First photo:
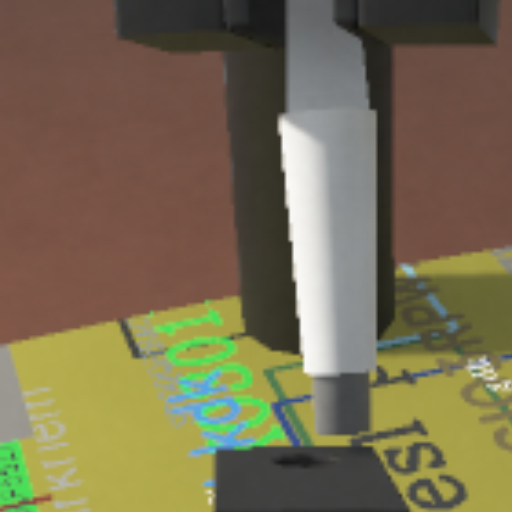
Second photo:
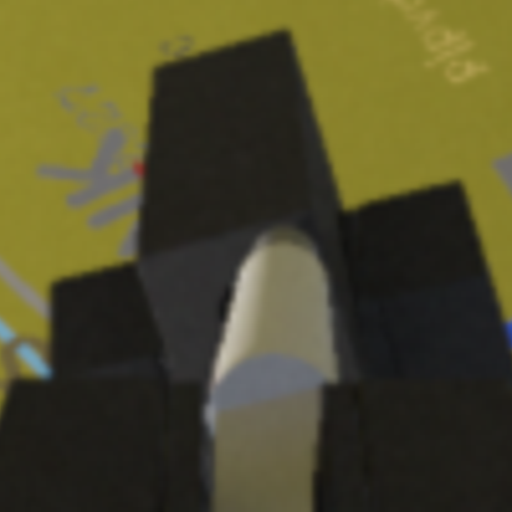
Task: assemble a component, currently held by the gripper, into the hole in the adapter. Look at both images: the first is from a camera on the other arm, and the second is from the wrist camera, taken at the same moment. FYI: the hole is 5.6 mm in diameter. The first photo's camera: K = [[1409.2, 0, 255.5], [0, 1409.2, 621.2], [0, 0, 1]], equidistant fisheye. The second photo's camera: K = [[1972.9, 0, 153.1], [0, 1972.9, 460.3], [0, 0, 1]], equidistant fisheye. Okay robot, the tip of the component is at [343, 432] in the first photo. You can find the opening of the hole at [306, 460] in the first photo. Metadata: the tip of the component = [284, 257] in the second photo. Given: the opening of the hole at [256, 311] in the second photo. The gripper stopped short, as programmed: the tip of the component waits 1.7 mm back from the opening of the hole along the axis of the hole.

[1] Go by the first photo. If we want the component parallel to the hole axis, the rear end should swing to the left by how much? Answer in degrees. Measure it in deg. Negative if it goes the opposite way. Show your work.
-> Tip at [343, 432]
30 mm back along its center line: [326, 97]
If it were straight, that would be at [343, 96]
The difference has a component of 16.0 px to the left
At about 11.44 px/mm, that's 16.0 / 11.44 = 1.4 mm
Its rear end leans asin(1.4 / 30) = 3° that way, so its tip points to the right
Answer: -3
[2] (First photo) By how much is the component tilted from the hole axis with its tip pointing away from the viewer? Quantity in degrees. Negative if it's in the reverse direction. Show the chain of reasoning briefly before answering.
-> If it were straight, the component would be seen about 80° from end-on
It's seen about 83° from end-on
Its rear end leans 83 - 80 = 3° away from the viewer, so its tip points toward the viewer
Answer: -3
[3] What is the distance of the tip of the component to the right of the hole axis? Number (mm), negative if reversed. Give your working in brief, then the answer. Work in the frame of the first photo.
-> Tip at [343, 432], hole at [306, 460]
Gap along the axis ≈ 1.7 mm
Pushed straight in, it lands at [343, 450]
Its miss has a component of 37.3 px to the right
Scale that way ≈ 11.33 px/mm
Offset = 37.3 / 11.33 = 3.3 mm
Answer: 3.3
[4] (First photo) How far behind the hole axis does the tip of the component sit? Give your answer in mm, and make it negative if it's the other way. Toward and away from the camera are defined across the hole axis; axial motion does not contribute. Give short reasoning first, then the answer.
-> The first photo: tip at [343, 432], hole at [306, 460]
The second photo: tip at [284, 257], hole at [256, 311]
Let g be the gap along the axis, d the offset away from the first photo's camera, and s the offset to the right in the first photo
s ≈ 3.3 mm
In the first photo it looks 2.5 mm out along the axis: 0.98 g + 0.19 d = 2.5
In the second photo it looks -4.1 mm out along the axis: 0.42 g - 0.89 d - 0.16 s = -4.1
Solving: g = 1.6 mm, d = 4.8 mm
Answer: 4.8
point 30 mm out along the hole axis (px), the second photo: [264, 500]
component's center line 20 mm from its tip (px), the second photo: [277, 361]
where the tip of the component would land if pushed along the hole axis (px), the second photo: [284, 249]
